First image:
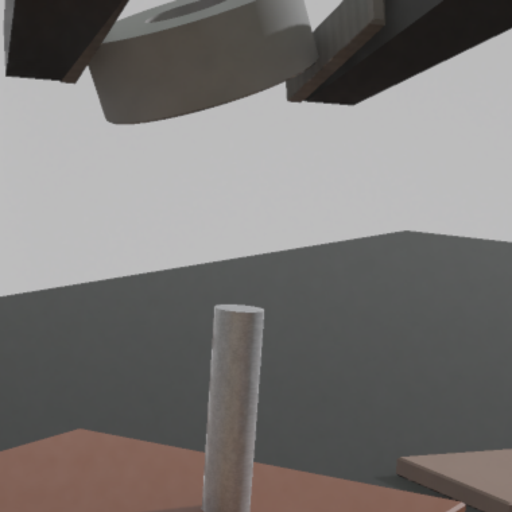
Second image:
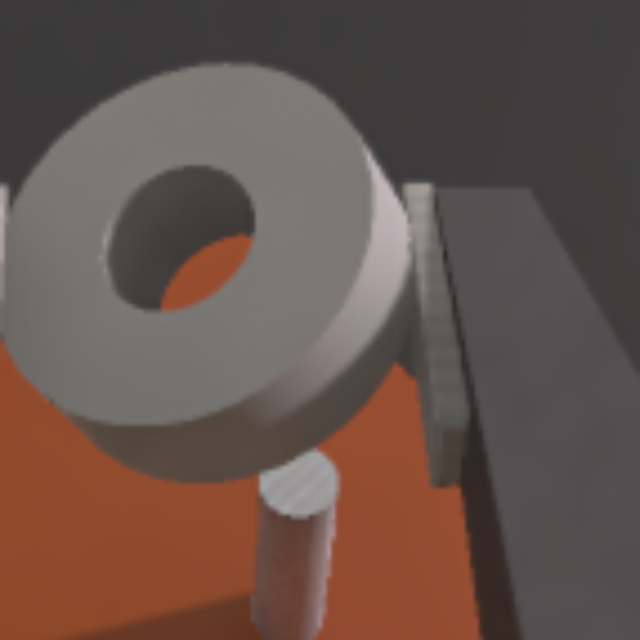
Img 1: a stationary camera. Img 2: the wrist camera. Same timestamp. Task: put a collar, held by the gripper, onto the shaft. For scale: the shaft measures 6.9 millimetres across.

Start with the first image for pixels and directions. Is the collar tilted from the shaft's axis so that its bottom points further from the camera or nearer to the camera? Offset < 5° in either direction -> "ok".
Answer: further
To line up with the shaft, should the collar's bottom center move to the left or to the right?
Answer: right
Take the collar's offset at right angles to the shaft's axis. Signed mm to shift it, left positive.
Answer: -5.6 mm
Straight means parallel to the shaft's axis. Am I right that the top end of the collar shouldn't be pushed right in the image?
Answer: No
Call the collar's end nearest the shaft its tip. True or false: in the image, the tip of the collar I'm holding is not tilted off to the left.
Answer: True
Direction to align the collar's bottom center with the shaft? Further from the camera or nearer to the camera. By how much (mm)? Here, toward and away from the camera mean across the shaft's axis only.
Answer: 2.1 mm further
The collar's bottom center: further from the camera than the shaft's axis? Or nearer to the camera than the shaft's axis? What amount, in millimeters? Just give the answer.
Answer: 2.1 mm nearer
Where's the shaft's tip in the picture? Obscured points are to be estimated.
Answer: (239, 308)
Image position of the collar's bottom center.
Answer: (212, 88)
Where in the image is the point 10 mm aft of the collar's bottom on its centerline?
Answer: (189, 12)
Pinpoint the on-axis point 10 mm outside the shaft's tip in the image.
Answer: (244, 235)
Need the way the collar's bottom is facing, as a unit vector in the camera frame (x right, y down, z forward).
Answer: [0.26, 0.87, 0.42]
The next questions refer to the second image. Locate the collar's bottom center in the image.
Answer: (232, 304)
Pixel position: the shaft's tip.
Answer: (298, 481)
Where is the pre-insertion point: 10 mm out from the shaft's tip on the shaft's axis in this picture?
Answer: (303, 425)
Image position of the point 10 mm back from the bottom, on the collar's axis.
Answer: (179, 240)
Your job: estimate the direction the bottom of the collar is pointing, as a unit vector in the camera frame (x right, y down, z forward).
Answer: [0.38, 0.54, 0.75]
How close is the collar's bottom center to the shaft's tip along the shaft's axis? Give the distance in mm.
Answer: 29.1 mm
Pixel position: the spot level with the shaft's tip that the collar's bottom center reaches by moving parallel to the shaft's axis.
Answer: (229, 483)
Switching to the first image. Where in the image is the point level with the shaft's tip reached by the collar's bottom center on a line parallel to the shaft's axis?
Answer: (198, 307)
